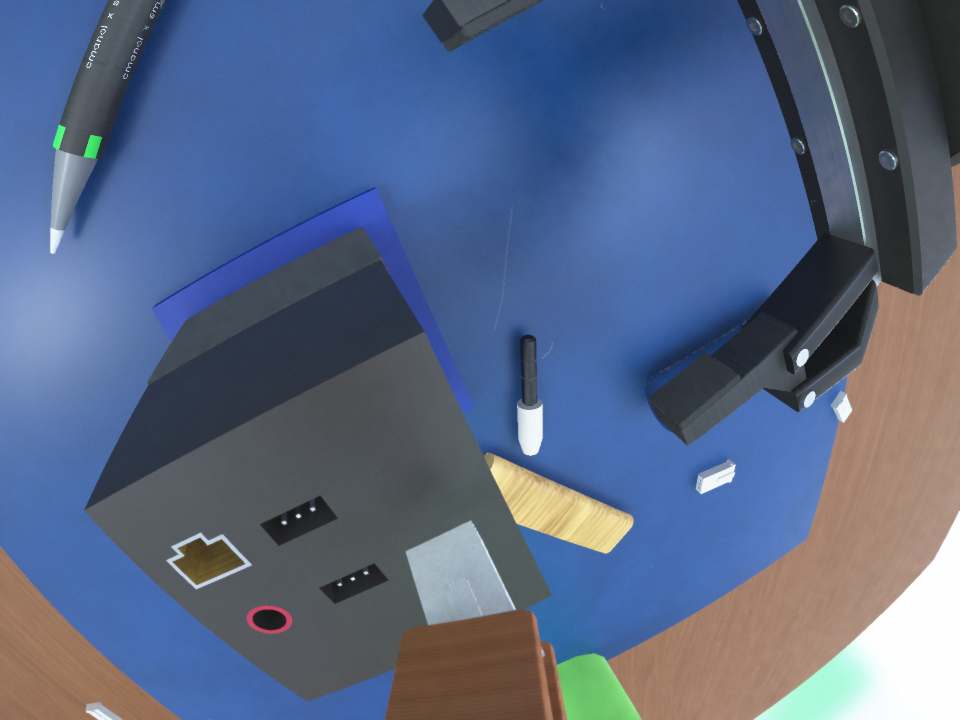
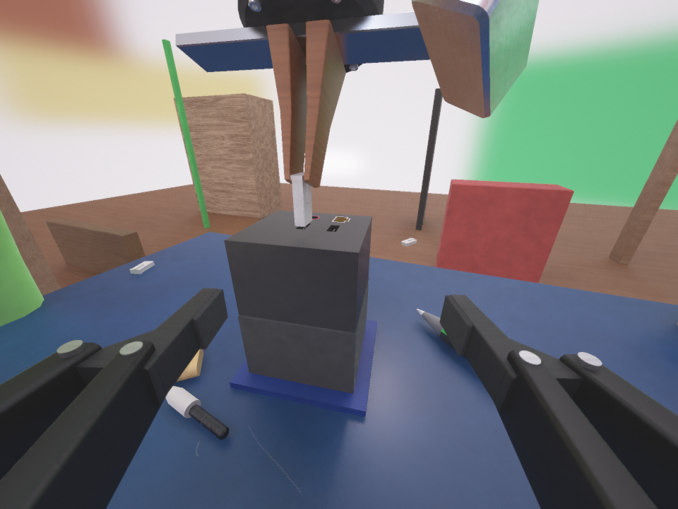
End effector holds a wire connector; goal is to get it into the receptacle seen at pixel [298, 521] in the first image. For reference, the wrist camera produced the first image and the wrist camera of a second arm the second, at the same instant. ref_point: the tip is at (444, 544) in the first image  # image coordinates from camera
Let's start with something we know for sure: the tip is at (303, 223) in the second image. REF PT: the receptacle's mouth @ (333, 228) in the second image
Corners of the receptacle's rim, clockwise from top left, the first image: (259, 524), (320, 495), (338, 518), (278, 545)
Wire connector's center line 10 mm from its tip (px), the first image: (460, 587)
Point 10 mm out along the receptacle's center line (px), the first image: (300, 562)
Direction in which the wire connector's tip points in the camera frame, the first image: [-0.31, -0.39, 0.87]
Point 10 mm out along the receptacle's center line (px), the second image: (333, 212)
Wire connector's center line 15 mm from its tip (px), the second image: (302, 195)
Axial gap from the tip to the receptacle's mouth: 8.5 mm
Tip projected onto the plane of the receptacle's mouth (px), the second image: (304, 238)
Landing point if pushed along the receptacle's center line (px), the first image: (431, 513)
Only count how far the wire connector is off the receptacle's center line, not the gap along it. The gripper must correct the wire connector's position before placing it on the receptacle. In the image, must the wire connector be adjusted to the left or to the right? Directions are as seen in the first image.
To the left
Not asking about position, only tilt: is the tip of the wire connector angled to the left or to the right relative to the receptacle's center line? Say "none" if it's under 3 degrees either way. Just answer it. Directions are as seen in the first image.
none
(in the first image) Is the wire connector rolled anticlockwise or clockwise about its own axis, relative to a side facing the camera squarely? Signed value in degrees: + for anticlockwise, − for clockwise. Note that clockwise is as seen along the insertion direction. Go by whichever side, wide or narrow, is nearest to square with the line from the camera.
8
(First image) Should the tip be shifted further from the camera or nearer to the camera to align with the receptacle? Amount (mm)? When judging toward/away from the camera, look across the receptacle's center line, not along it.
Nearer, 3.6 mm
